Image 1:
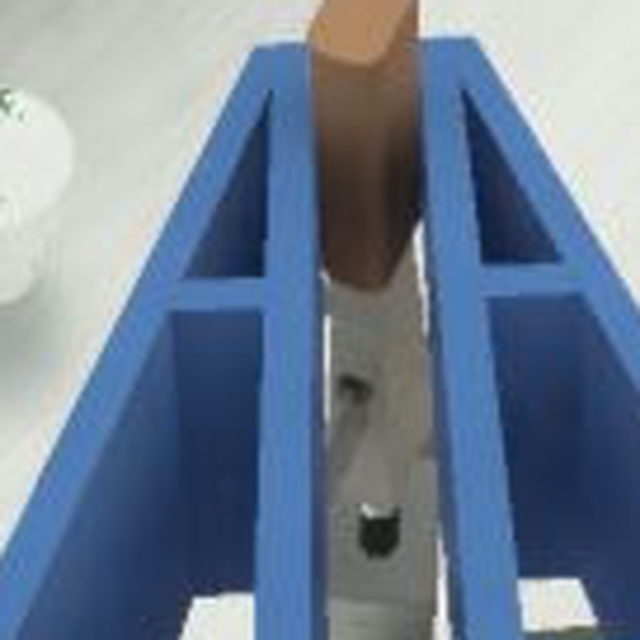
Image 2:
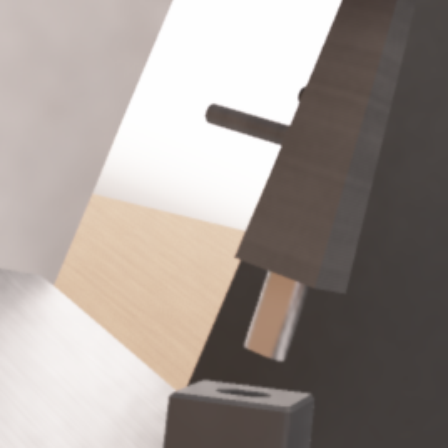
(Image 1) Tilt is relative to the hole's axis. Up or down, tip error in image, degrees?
Down 12.5°
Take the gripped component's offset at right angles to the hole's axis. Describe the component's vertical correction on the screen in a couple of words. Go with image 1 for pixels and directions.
Move it down
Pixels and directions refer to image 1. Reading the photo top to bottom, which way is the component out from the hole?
Toward the top
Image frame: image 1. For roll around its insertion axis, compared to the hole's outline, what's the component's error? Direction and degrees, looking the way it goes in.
Clockwise 18.8°
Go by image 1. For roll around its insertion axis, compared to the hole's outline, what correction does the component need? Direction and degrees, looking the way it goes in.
Counterclockwise 18.8°
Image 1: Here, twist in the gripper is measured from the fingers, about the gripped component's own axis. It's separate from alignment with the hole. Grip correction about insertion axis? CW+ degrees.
-25.7°
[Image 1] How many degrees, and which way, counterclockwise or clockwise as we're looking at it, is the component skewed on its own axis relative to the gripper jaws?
25.7 degrees clockwise
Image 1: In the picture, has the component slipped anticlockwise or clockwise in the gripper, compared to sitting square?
clockwise
